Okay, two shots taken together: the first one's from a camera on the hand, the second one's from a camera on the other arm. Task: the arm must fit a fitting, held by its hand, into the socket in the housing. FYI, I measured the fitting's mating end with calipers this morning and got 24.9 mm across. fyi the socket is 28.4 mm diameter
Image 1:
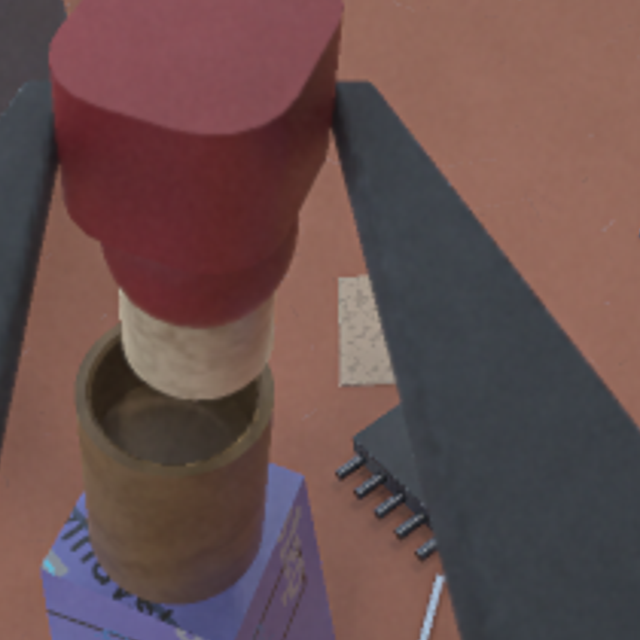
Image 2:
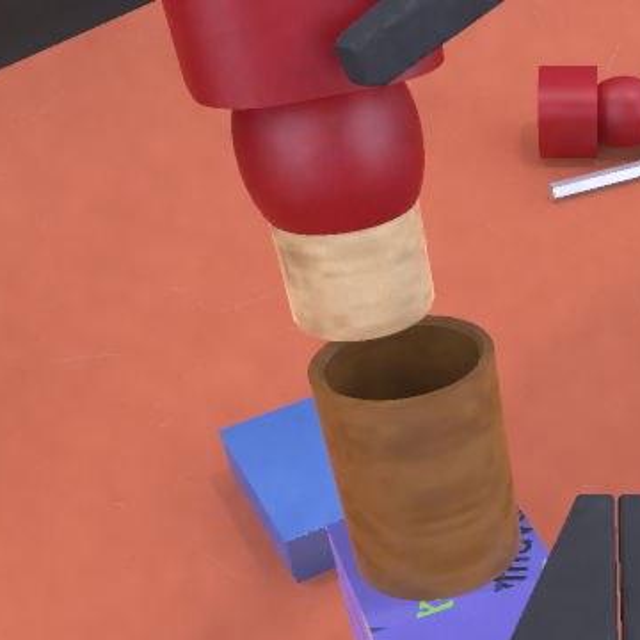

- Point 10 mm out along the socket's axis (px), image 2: (391, 307)
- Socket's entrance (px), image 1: (174, 388)
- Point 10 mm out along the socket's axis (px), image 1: (174, 352)
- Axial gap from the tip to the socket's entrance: 10 mm
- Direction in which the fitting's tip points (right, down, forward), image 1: [0.01, 0.73, 0.68]
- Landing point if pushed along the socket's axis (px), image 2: (375, 357)
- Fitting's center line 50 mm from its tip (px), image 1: (199, 118)
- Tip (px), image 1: (198, 339)
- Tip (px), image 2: (365, 309)
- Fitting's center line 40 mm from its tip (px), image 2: (315, 75)
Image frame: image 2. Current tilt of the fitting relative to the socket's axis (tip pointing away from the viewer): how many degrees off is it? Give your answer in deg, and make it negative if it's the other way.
0
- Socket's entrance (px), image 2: (401, 357)
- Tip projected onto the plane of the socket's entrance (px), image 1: (197, 374)
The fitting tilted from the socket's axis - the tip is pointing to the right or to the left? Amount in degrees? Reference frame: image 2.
0°
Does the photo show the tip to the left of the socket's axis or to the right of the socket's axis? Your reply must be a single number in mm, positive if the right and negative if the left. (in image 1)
+4
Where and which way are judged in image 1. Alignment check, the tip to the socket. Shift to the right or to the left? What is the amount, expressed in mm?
Left, 4 mm
